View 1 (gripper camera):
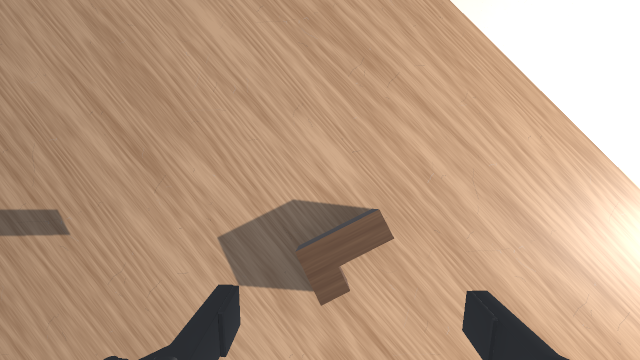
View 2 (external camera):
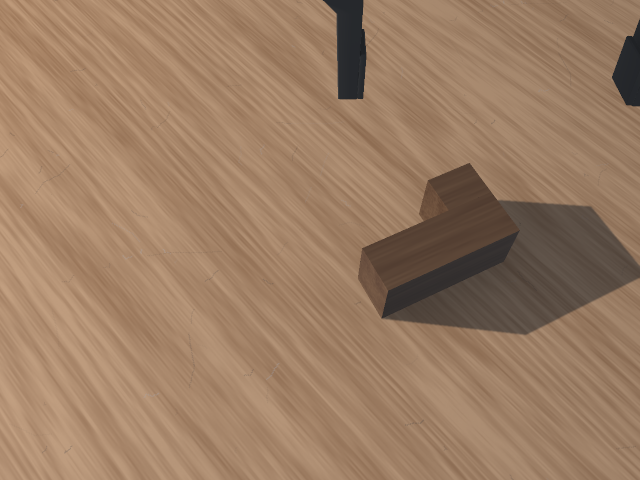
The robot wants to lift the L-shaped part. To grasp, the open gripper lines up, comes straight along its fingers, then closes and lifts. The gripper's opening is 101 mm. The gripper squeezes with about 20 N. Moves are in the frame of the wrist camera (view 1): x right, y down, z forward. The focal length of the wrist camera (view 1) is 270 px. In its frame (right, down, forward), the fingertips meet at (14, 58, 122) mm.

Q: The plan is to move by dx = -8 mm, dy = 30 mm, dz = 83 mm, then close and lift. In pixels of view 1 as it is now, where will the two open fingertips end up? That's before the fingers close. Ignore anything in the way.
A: (261, 293) and (394, 296)

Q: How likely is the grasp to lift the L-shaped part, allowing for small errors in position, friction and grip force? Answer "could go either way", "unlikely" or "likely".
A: unlikely
